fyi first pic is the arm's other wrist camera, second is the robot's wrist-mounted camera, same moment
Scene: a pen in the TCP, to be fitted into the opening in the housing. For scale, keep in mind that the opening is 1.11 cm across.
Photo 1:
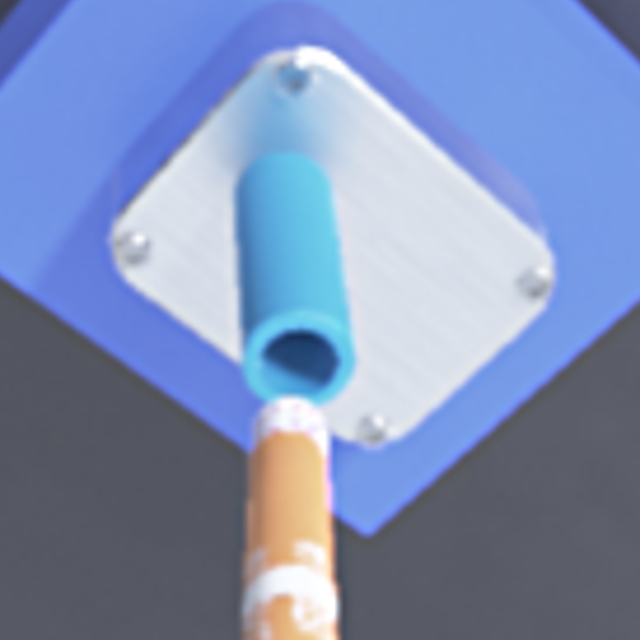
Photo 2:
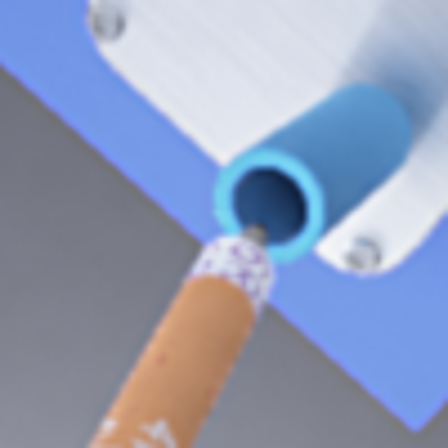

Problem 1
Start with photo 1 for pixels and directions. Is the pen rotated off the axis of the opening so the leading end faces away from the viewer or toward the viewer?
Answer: Away
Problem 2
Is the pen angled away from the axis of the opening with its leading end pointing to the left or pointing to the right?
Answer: Right
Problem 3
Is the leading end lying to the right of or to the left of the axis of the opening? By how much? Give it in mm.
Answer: Left, 1.8 mm
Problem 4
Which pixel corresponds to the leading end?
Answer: [288, 398]
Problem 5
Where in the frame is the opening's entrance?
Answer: [299, 363]
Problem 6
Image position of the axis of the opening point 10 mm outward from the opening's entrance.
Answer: [303, 405]
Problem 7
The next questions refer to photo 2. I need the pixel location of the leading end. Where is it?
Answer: [261, 226]
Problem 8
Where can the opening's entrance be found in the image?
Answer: [270, 206]
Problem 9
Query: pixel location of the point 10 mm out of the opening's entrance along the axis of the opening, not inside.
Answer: [245, 225]
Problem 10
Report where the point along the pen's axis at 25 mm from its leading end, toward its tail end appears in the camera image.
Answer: [209, 322]
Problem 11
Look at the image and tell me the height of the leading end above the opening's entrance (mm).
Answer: 8.9 mm
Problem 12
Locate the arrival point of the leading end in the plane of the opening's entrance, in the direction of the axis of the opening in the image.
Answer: [283, 209]
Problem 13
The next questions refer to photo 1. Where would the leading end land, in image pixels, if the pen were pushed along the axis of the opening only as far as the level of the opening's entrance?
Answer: [285, 362]
